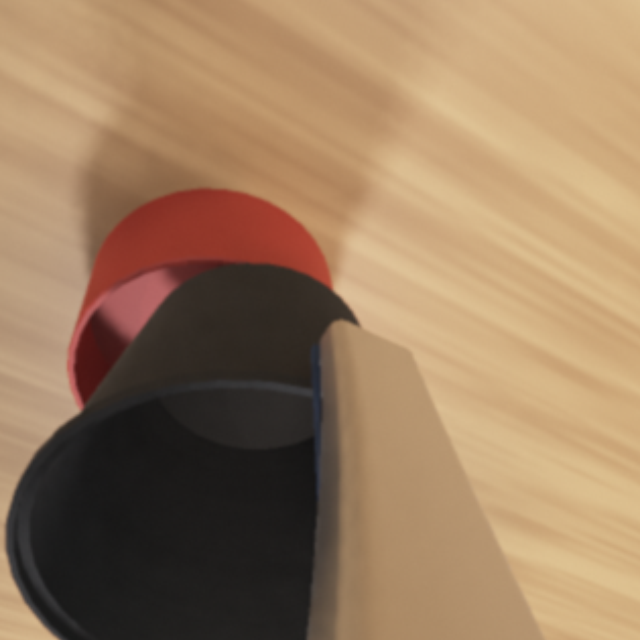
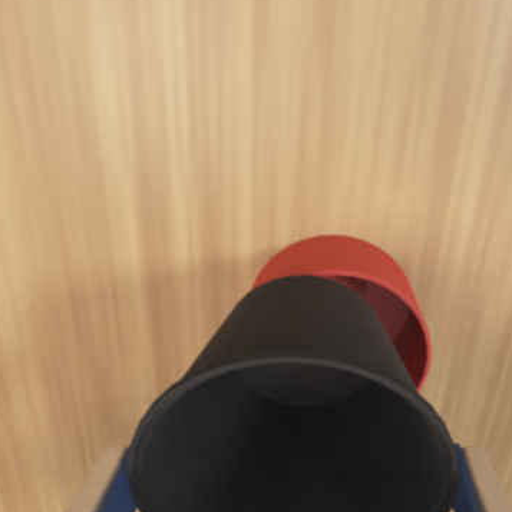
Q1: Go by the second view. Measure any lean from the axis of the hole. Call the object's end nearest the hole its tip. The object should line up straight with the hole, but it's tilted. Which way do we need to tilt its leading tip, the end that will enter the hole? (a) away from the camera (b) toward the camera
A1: a

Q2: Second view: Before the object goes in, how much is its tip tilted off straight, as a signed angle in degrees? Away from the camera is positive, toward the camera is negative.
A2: -4°

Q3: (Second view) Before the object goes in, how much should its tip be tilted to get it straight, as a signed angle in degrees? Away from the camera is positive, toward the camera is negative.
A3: +4°

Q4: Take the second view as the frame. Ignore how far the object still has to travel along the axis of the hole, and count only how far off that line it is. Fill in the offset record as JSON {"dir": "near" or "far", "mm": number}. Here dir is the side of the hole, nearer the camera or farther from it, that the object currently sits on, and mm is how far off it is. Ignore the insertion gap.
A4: {"dir": "near", "mm": 6.0}

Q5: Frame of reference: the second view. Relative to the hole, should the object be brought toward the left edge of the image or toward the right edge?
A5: It should be brought toward the right edge.

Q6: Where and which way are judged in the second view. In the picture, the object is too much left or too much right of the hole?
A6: Too much left

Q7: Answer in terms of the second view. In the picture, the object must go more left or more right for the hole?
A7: More right
